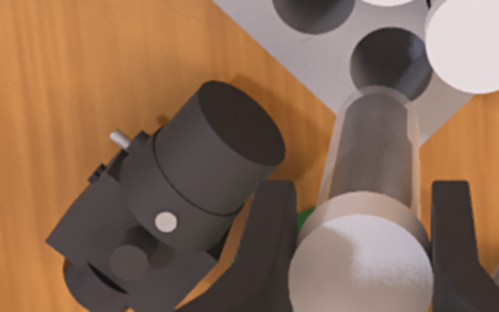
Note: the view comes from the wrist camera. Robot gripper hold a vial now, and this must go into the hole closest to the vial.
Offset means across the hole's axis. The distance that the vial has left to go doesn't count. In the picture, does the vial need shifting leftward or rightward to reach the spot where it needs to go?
It needs shifting rightward.
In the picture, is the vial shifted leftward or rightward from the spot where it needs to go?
It's shifted leftward.
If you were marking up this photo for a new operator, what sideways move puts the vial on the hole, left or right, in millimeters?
Right, 2 mm
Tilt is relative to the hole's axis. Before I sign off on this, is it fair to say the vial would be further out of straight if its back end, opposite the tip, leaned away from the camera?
No
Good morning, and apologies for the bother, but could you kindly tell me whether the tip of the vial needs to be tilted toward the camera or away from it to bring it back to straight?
Toward
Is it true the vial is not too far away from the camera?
No
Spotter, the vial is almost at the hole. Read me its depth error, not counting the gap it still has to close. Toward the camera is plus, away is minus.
-4 mm
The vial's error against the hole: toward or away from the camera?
Away
